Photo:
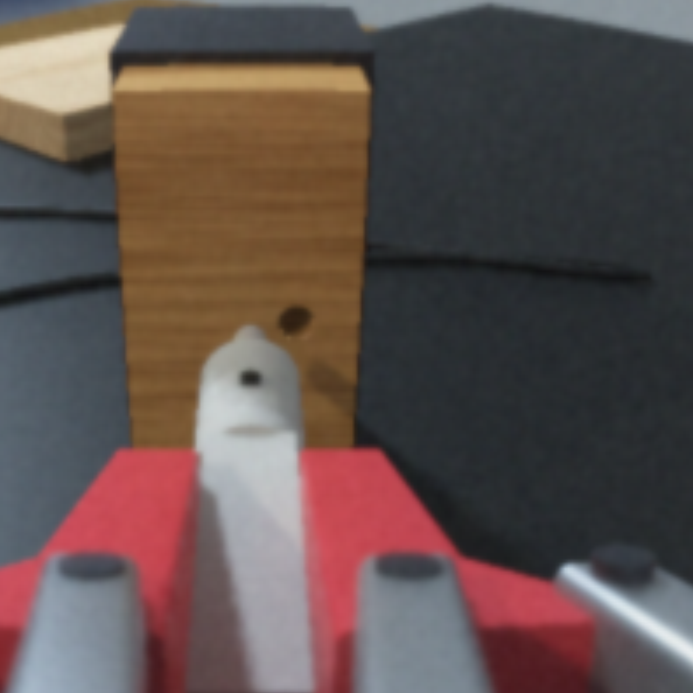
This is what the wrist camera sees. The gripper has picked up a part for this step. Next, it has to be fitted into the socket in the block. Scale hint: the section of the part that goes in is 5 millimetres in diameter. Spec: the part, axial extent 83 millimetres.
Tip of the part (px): (250, 339)
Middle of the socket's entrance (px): (296, 322)
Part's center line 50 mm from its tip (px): (249, 524)
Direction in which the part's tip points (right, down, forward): [0.00, -0.44, 0.90]
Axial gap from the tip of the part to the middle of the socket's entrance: 8.1 mm
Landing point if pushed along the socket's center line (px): (250, 316)
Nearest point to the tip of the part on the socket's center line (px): (298, 346)
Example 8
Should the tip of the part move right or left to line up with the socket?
Right
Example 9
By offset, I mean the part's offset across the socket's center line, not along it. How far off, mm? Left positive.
7.4 mm
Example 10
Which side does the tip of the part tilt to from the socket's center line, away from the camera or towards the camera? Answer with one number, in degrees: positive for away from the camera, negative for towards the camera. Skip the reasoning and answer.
3
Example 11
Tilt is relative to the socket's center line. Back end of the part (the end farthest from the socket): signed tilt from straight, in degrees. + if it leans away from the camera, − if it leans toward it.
-3°
